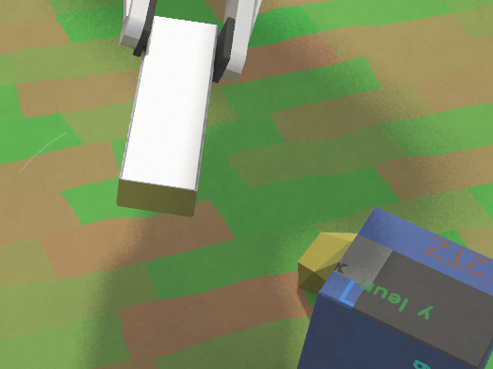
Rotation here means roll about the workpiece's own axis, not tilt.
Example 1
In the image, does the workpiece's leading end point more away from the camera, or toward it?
Toward

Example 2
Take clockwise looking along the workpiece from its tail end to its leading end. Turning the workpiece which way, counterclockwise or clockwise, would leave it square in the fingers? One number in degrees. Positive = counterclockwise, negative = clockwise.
+14

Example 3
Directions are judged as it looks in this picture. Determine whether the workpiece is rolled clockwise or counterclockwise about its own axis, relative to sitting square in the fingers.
Counterclockwise
